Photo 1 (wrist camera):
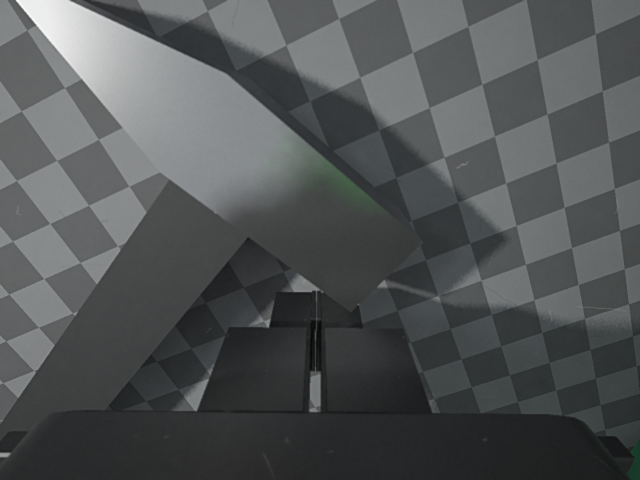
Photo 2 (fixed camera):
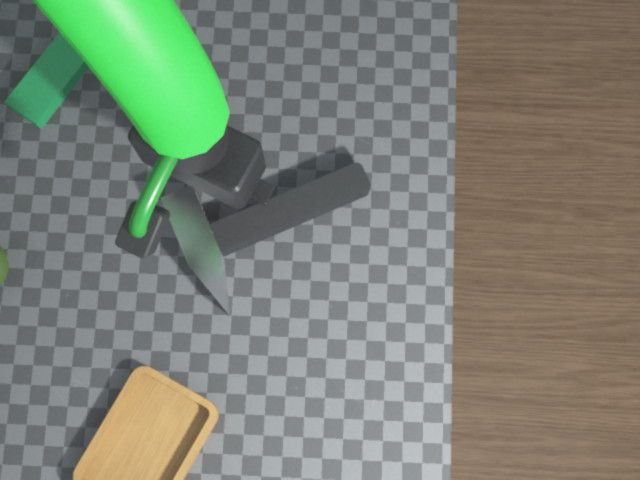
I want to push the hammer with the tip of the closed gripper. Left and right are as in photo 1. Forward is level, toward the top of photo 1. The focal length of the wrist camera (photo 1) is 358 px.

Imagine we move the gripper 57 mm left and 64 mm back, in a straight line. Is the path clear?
Yes.
